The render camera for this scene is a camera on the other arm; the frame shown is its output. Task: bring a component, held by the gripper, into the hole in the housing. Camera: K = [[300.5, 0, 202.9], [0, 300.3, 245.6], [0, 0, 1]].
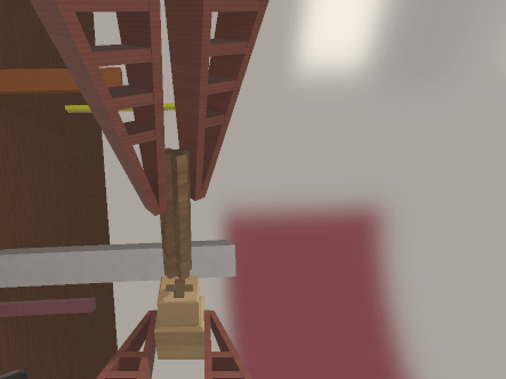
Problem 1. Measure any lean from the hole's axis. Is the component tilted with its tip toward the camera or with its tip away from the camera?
It's tilted 3° with its tip toward the camera.
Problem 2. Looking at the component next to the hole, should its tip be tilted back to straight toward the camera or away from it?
Its tip should be tilted back away from the camera.
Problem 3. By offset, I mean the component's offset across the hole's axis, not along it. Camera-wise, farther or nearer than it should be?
Farther
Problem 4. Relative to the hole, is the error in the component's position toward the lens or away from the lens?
Away from the lens
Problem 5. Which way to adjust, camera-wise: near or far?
Near.
